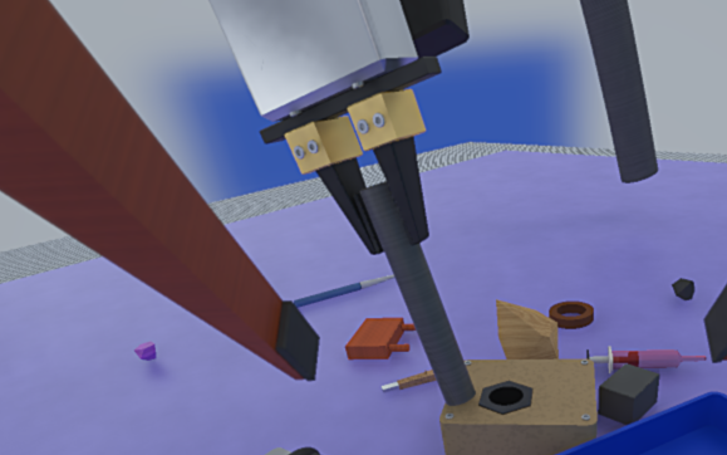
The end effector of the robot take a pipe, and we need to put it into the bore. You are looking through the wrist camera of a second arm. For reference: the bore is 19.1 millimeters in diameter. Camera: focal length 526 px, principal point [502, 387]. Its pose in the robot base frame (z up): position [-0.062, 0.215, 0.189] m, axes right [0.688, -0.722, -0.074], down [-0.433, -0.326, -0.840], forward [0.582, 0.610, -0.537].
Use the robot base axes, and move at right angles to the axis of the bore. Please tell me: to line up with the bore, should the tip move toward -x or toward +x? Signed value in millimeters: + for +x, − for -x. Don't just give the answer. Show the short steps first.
Move to the right ≈ 24.5 mm, along [0.75, -0.66, 0.00]
Move away from the viewer ≈ -0.1 mm, along [0.66, 0.75, 0.00]
x: 24.5 × 0.75 + -0.1 × 0.66 = 18.3 mm
So: 18.3
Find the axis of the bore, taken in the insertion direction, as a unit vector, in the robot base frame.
[0.00, 0.00, -1.00]
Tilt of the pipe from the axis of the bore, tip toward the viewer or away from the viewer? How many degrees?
7° toward
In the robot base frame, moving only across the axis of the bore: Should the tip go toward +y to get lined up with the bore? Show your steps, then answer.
Move to the right ≈ 24.5 mm, along [0.75, -0.66, 0.00]
Move away from the viewer ≈ -0.1 mm, along [0.66, 0.75, 0.00]
y: 24.5 × -0.66 + -0.1 × 0.75 = -16.2 mm
So: No
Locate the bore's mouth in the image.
[506, 395]
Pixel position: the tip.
[460, 397]
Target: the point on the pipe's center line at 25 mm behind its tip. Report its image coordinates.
[444, 356]
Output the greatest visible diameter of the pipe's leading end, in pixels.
32
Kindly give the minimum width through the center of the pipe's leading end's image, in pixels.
13
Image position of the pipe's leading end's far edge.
[460, 390]
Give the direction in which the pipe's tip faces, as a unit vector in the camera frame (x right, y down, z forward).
[0.30, 0.86, 0.42]
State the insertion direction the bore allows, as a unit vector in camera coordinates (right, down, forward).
[0.07, 0.84, 0.54]
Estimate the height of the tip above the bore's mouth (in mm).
2.3
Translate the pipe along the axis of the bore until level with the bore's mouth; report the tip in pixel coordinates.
[461, 400]
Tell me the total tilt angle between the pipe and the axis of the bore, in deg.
14
